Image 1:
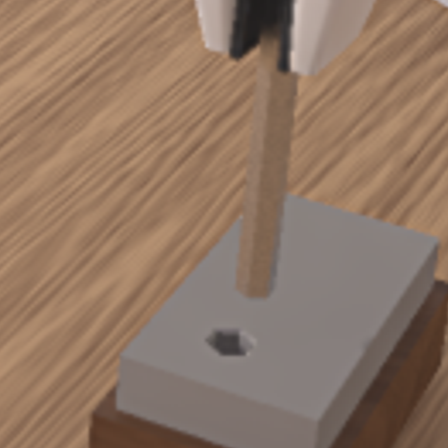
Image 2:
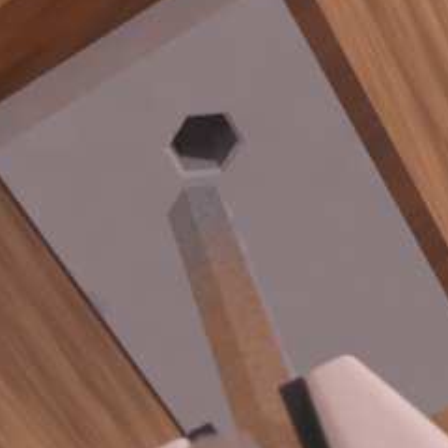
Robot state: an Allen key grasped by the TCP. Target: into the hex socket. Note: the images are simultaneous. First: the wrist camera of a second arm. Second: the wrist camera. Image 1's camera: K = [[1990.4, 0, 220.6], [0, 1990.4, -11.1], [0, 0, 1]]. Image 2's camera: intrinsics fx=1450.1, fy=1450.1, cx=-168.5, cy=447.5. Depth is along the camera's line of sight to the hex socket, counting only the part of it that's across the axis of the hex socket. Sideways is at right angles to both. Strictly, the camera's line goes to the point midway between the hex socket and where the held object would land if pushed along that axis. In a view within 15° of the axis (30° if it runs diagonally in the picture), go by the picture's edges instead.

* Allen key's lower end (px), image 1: (254, 290)
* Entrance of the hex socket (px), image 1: (231, 341)
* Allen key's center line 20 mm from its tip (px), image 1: (268, 160)
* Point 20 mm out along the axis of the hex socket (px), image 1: (244, 215)
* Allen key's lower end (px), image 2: (197, 208)
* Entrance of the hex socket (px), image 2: (204, 145)
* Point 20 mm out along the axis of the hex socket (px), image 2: (248, 257)
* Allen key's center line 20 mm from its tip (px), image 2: (243, 335)
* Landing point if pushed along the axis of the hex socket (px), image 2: (180, 161)
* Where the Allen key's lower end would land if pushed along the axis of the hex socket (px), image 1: (248, 346)
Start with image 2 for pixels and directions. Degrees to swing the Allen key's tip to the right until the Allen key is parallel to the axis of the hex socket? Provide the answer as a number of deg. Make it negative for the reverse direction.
0
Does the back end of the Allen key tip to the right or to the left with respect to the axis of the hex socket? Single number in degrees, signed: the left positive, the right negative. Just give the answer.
0
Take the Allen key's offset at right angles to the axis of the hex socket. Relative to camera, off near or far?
Far
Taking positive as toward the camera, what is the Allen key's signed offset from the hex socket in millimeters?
-0.7 mm
